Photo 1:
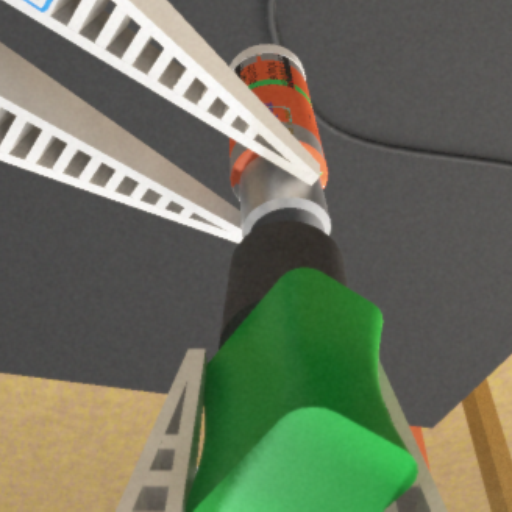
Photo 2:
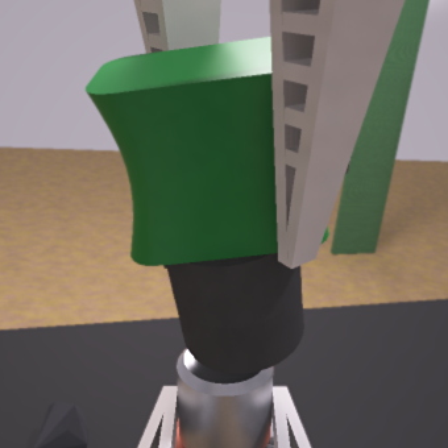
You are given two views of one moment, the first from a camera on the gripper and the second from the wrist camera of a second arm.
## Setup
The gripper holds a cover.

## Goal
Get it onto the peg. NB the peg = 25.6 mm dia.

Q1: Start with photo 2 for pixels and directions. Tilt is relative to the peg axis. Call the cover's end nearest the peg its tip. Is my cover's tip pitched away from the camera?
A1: Yes.

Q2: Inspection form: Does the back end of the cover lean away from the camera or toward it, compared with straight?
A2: The back end leans 12° toward the camera.

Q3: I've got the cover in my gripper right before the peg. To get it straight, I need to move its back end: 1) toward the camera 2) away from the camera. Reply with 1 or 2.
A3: 2

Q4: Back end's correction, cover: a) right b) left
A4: a

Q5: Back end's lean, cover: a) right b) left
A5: b

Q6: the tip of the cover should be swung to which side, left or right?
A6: left

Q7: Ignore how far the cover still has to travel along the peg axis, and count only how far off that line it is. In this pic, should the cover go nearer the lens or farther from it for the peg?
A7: Nearer

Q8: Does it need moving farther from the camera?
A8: No.

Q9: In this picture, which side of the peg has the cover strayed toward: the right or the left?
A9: It has strayed toward the right.
